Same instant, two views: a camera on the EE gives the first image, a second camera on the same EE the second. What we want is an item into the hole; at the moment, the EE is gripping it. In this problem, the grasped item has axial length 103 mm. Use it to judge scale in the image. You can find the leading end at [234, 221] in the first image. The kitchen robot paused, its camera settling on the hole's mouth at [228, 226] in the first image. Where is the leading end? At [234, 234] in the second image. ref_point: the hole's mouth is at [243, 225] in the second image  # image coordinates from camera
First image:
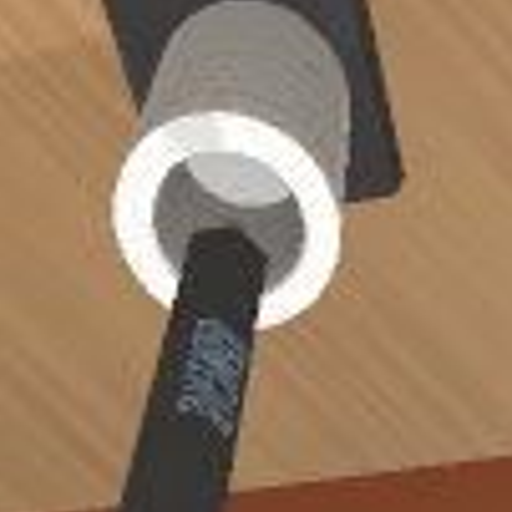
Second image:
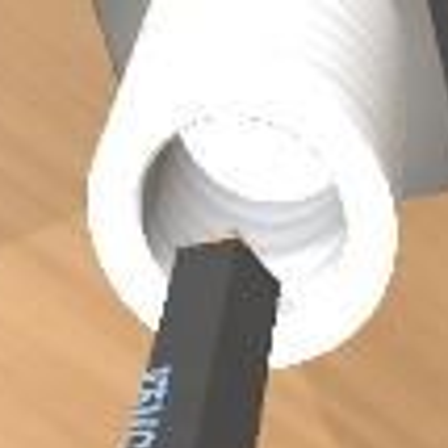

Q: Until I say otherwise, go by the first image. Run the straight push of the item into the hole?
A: Yes. It's lined up and straight, so push it straight in.
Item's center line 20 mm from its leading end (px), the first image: [210, 330]
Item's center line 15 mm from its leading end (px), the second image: [213, 338]
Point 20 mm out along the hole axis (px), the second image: [213, 368]
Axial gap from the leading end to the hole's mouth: 0.2 mm
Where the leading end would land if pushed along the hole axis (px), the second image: [234, 233]
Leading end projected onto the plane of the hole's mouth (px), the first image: [234, 220]
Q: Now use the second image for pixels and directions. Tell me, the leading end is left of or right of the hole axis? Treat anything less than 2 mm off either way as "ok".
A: ok
